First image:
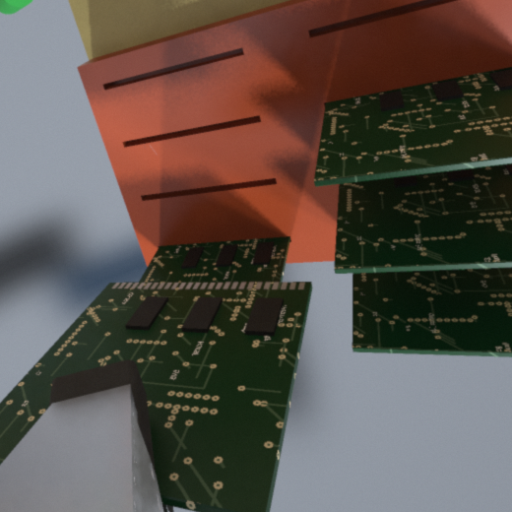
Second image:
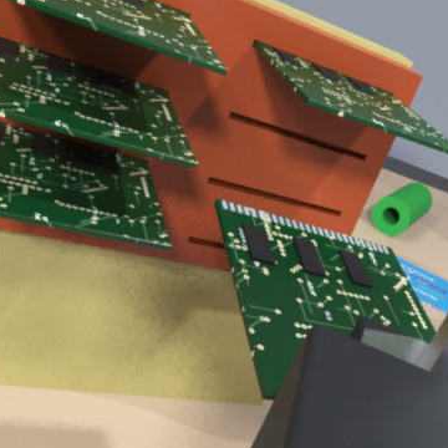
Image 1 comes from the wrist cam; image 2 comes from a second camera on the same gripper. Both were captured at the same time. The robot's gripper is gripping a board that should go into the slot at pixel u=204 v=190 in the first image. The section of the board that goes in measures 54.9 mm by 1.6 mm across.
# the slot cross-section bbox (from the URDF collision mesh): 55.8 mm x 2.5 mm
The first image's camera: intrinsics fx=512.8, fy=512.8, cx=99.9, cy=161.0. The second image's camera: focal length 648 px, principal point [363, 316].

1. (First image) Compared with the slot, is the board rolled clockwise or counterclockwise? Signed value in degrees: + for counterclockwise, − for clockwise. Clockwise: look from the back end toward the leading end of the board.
-2

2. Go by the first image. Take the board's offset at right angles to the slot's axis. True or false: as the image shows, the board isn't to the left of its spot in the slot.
True

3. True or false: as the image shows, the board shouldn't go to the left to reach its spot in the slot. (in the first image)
False

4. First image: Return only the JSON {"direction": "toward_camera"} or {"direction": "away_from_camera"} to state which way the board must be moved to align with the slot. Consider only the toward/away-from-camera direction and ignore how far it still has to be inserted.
{"direction": "away_from_camera"}

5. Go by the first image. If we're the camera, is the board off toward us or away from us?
toward us

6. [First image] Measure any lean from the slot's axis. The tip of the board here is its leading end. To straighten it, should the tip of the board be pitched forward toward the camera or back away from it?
The tip should be pitched forward toward the camera.

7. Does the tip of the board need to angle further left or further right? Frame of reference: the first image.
Further left
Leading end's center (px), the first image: [201, 284]
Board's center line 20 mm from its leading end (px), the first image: [177, 325]
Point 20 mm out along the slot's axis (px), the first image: [191, 214]
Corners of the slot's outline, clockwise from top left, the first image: [140, 195], [275, 178], [277, 184], [142, 200]
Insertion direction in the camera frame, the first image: [0.41, -0.40, 0.82]
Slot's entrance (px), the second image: [301, 137]
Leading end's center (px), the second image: [309, 227]
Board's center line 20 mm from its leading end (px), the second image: [328, 272]
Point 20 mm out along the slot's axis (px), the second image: [318, 158]
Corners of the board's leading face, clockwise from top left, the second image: [218, 198], [389, 246], [386, 251], [216, 203]
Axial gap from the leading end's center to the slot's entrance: 70.1 mm
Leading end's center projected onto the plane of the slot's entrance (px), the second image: [250, 135]
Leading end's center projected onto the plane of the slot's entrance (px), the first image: [247, 173]

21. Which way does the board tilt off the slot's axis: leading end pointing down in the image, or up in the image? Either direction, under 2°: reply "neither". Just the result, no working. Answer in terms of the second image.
Up

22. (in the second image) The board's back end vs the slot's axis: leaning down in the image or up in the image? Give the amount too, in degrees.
7° down
